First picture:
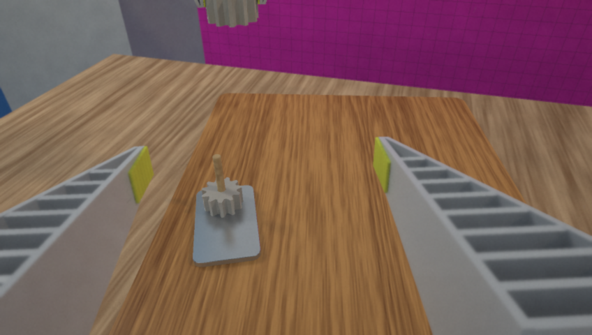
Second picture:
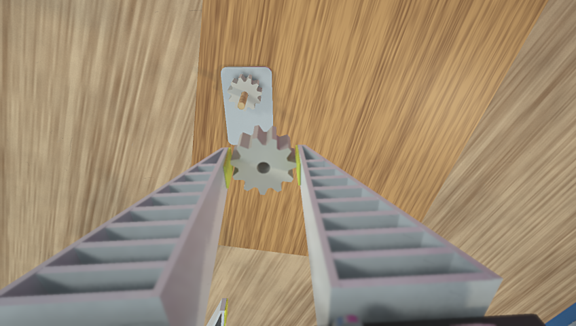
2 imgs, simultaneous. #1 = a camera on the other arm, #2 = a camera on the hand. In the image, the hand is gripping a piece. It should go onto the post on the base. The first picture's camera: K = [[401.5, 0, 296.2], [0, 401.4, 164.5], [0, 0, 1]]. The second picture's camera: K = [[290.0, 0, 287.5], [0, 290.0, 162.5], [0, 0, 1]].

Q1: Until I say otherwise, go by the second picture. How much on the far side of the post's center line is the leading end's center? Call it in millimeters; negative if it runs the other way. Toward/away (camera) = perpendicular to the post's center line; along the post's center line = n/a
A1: -10.4

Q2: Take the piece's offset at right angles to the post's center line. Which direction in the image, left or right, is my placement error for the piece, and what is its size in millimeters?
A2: Right, 17.8 mm

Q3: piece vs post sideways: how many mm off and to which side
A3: 17.8 mm, right
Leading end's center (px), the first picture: (233, 19)
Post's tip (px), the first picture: (216, 156)
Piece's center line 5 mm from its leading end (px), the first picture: (232, 9)
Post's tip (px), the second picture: (241, 106)
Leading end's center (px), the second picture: (264, 152)
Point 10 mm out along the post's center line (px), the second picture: (239, 110)
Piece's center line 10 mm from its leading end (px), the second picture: (263, 163)
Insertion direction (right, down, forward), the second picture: [-0.04, -0.49, 0.87]
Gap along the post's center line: 86.2 mm
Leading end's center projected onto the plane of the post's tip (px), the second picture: (267, 97)
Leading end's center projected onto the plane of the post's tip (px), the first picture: (245, 148)

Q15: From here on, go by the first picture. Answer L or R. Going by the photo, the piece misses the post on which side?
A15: R

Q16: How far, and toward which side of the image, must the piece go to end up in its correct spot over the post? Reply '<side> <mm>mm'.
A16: left 19.9mm
